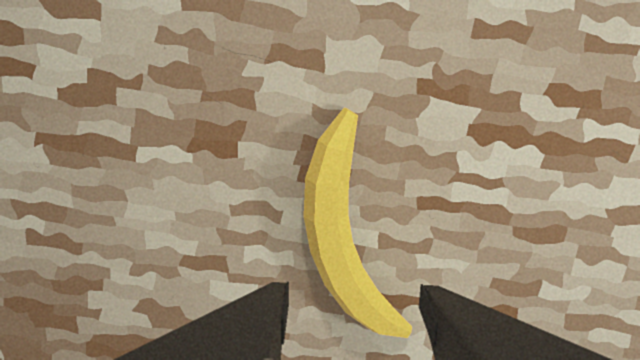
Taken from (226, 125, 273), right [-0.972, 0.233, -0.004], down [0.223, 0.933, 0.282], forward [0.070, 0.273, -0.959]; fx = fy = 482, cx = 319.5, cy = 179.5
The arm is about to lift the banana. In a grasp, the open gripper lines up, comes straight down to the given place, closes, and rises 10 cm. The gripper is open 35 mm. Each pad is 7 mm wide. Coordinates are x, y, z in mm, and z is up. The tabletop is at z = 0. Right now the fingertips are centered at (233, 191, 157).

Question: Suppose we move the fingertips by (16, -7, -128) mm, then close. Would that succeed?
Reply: No.
